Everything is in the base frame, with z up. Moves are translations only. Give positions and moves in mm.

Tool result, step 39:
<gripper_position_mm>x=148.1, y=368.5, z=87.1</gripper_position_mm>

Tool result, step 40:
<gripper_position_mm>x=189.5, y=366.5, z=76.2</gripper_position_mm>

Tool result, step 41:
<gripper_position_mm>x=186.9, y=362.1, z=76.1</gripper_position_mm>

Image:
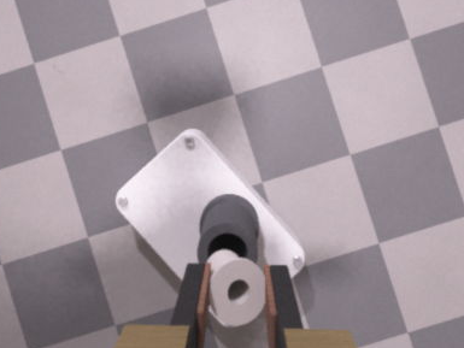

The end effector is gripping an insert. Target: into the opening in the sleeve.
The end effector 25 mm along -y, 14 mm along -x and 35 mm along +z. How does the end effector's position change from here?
x=-14.0, y=-25.0, z=35.0
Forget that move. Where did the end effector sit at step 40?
x=189.5, y=366.5, z=76.2
